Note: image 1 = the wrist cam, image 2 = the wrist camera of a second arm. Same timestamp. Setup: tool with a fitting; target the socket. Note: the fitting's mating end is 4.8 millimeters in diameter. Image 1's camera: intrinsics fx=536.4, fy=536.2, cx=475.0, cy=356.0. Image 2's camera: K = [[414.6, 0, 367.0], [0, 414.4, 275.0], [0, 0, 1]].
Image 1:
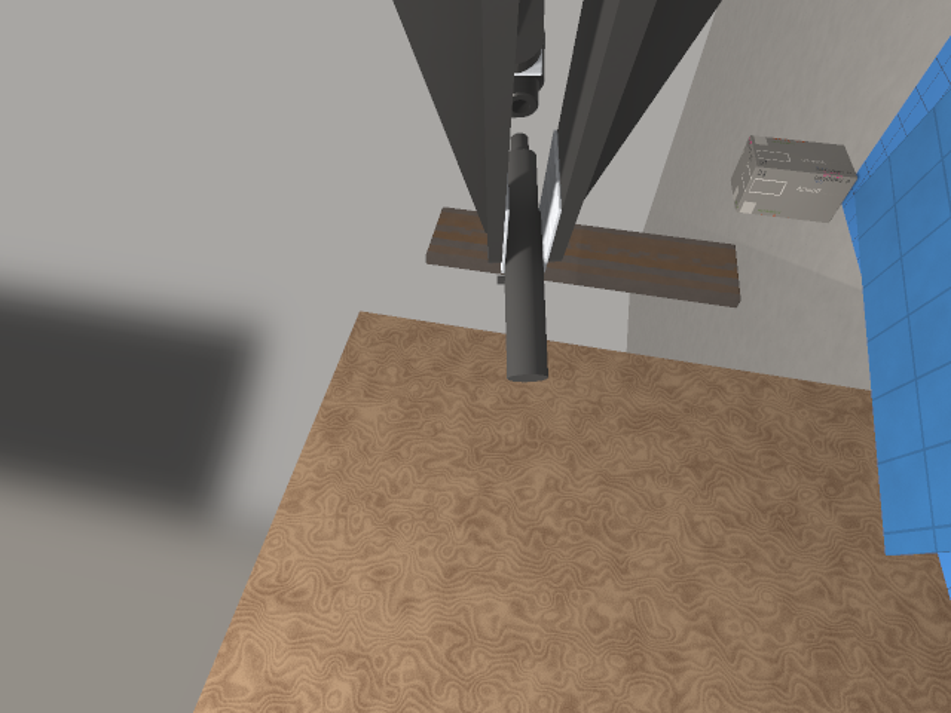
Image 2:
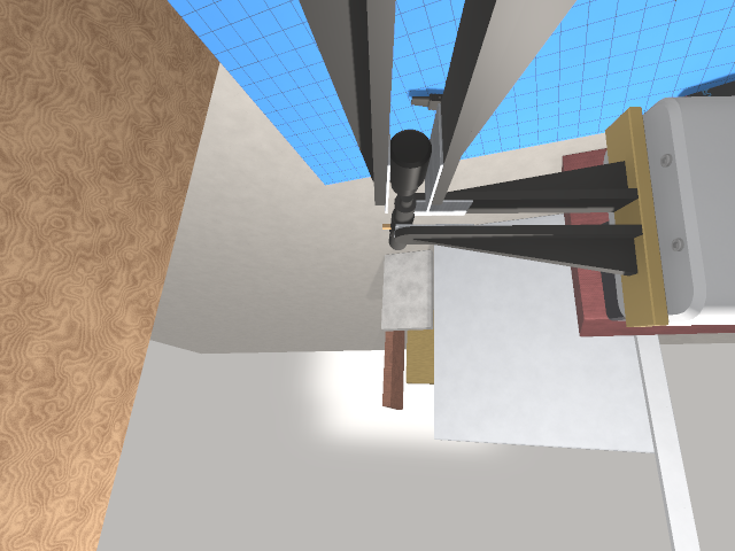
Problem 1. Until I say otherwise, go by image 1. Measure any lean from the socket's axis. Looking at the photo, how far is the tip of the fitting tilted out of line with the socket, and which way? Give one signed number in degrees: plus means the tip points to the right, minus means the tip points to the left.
-3.3°
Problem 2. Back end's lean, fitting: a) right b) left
a
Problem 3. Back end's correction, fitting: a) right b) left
b
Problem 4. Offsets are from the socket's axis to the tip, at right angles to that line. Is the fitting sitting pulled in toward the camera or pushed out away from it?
Pulled in toward the camera, 1.4 mm.
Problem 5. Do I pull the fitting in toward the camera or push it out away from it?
Push it out away from the camera, 1.4 mm.
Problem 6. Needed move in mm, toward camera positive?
-1.4 mm
